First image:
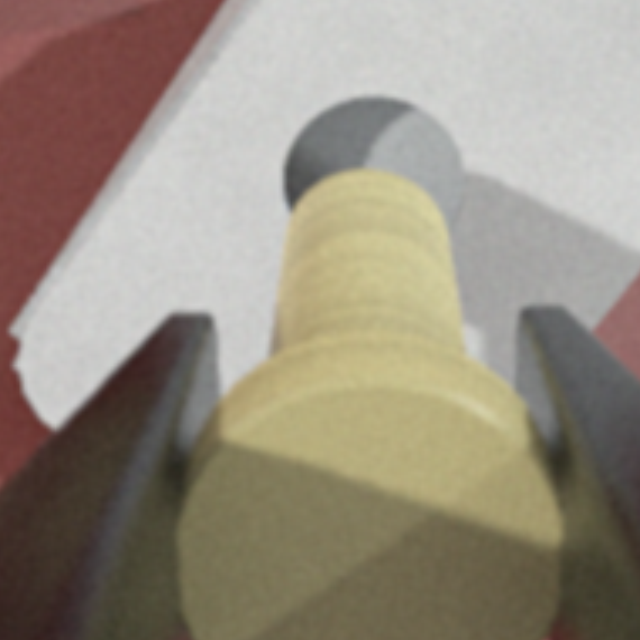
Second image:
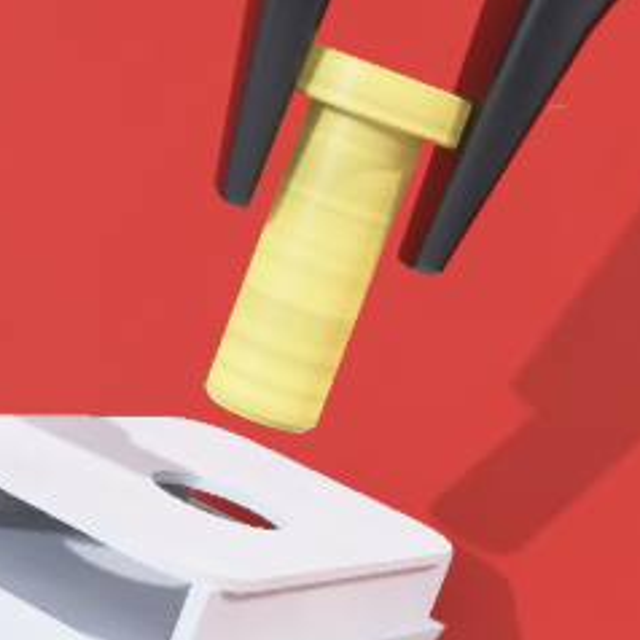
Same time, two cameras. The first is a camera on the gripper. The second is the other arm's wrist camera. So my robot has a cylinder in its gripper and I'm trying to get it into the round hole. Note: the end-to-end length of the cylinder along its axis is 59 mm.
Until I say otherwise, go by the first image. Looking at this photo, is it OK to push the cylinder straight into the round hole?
Yes. It's lined up and straight, so slide it straight in.
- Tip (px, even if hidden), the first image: [366, 242]
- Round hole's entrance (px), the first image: [373, 184]
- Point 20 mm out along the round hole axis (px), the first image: [375, 247]
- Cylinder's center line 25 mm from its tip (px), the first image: [367, 343]
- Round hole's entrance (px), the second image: [219, 499]
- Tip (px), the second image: [257, 412]
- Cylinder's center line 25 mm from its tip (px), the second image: [311, 270]
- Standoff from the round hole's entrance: 15.5 mm
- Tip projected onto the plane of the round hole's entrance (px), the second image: [224, 499]
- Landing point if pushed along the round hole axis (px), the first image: [365, 194]
